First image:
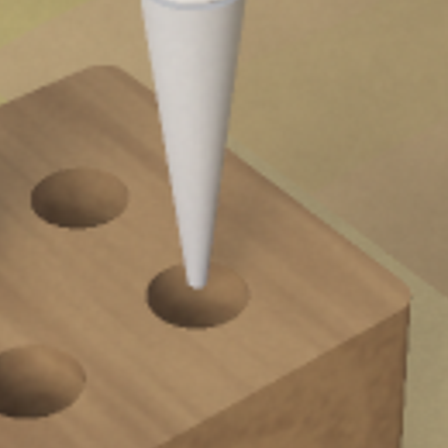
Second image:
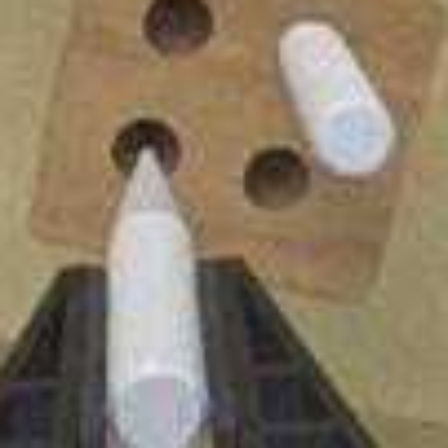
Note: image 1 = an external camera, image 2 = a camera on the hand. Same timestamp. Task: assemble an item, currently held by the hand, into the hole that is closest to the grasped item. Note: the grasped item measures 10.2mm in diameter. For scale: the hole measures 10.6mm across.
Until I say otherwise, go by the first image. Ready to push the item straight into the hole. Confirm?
Yes. It's lined up and straight, so slide it straight in.
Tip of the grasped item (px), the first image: (197, 281)
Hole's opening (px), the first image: (197, 294)
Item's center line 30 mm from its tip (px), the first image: (194, 38)
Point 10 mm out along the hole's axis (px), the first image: (196, 218)
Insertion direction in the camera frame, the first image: [-0.06, 0.79, 0.61]
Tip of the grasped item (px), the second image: (146, 155)
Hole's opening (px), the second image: (146, 151)
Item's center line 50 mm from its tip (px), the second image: (152, 290)
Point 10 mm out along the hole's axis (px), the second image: (147, 173)
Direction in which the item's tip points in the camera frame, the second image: [-0.08, -0.18, 0.98]
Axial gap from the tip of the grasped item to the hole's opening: 2 mm
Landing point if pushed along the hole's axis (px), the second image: (146, 152)
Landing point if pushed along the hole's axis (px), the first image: (197, 294)

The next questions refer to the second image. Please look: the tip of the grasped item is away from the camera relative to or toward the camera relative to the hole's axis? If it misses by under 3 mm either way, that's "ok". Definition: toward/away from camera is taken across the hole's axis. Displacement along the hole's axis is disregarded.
ok
